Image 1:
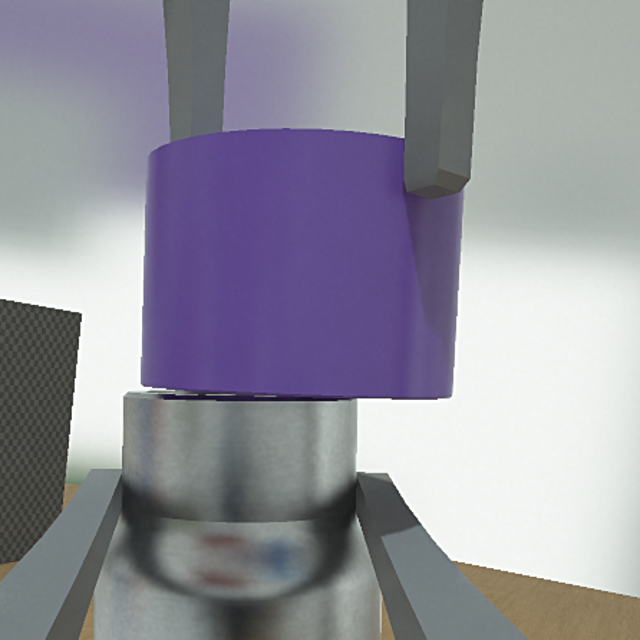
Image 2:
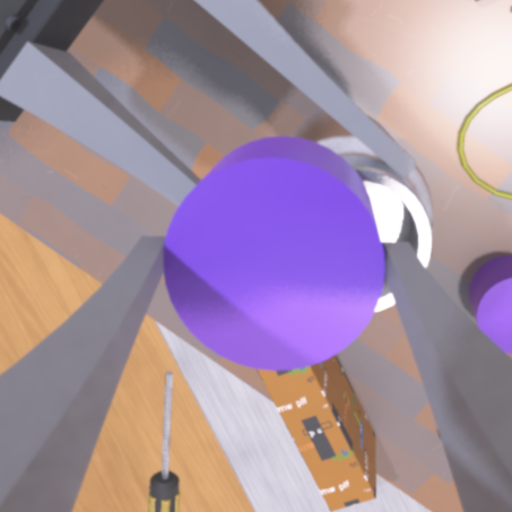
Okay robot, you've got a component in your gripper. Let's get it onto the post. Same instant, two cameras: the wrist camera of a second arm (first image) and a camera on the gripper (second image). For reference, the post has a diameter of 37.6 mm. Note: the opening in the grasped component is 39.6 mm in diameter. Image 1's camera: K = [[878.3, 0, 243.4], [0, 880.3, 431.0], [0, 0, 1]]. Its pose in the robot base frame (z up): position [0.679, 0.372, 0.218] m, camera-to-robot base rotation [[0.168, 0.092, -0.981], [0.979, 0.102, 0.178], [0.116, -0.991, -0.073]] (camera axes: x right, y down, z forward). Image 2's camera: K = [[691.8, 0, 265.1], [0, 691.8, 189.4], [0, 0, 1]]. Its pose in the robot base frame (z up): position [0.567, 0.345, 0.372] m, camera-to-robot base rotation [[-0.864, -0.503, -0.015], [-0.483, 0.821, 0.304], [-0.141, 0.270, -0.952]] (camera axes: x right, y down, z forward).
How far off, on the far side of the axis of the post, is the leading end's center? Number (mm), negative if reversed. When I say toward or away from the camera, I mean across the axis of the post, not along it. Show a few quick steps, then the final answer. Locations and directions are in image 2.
Image 2: leading end at (283, 226), post at (354, 243)
Image 1: leading end at (294, 391), post at (240, 392)
Let g be the gap along the axis, d the offset away from image 2's camera, and s the offset to the right in image 2
s ≈ -17.1 mm
In image 2 it looks -7.1 mm out along the axis: 0.28 g + 0.94 d + 0.18 s = -7.1
In image 1 it looks 0.3 mm out along the axis: 1.0 g + 0.02 d + 0.02 s = 0.3
Solving: g = 0.7 mm, d = -4.5 mm
=> -4.5

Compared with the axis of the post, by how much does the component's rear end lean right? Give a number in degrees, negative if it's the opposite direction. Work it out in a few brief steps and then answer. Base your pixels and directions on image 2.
Leading end at (283, 226)
30 mm back along its center line: (272, 266)
If it were straight, that would be at (276, 264)
The difference has a component of 3.5 px left
At about 5.03 px/mm, that's 3.5 / 5.03 = 0.7 mm
Its rear end leans asin(0.7 / 30) = 1° that way, so its leading end points right
=> -1

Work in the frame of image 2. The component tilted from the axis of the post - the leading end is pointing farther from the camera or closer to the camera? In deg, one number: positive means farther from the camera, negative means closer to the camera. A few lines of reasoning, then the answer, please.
If it were straight, the component would be seen about 15° from end-on
It's seen about 16° from end-on
Its rear end leans 16 - 15 = 1° farther from the camera, so its leading end points closer to the camera
=> -1
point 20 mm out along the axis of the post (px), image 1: (241, 266)
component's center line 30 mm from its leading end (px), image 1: (303, 176)
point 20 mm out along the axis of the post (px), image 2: (359, 269)
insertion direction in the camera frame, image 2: [0.07, -0.20, 0.98]
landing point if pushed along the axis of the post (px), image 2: (283, 226)
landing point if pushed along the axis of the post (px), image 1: (294, 395)
